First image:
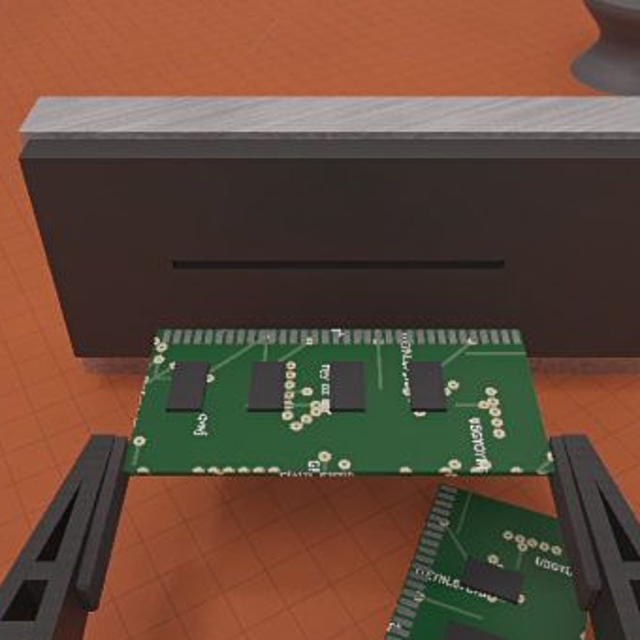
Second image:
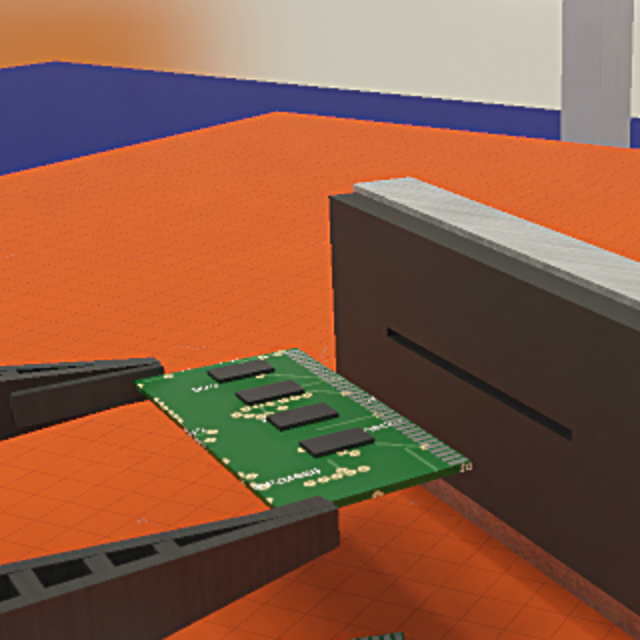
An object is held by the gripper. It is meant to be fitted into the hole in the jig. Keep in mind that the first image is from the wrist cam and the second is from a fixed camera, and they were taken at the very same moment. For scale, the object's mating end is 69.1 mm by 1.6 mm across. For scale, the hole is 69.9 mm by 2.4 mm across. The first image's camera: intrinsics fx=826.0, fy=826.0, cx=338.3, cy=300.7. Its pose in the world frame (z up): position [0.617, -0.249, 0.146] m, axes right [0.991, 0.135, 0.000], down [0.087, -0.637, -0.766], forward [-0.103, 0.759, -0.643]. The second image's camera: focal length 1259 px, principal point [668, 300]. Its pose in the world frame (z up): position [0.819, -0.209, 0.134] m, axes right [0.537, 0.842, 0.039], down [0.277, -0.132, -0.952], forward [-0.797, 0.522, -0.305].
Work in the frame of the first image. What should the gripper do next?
It's lined up and straight, so guide it straight in.
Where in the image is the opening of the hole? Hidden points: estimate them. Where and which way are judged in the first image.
[338, 264]
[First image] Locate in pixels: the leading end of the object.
[338, 331]
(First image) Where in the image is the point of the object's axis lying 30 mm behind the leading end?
[338, 455]
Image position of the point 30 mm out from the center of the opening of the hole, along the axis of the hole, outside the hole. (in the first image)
[338, 364]
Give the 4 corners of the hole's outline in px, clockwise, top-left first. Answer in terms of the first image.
[175, 260], [501, 260], [500, 269], [176, 269]
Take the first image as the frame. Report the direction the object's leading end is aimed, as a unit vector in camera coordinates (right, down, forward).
[0.00, -0.64, 0.77]
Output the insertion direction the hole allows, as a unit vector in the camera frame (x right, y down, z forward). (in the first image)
[0.00, -0.64, 0.77]
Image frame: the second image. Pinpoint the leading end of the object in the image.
[376, 401]
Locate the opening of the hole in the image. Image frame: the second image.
[470, 379]
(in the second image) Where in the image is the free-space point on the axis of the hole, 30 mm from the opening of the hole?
[333, 412]
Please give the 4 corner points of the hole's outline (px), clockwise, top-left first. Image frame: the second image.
[387, 327], [570, 429], [569, 441], [388, 337]
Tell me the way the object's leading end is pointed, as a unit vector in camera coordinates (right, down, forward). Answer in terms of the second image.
[0.76, -0.17, 0.62]
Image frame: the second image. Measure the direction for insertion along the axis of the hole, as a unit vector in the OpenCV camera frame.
[0.76, -0.17, 0.62]
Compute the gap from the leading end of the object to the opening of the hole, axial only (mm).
21 mm
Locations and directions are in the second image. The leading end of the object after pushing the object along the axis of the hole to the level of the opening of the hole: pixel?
[470, 379]
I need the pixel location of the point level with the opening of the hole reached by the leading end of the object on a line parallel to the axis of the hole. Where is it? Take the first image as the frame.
[338, 264]
